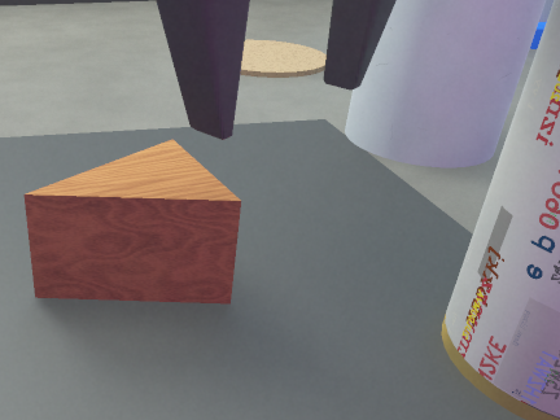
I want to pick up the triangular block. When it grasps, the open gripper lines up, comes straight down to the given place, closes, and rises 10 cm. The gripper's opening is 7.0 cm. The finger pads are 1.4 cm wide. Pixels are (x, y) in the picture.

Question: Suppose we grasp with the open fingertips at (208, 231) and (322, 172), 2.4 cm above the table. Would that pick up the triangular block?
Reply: No
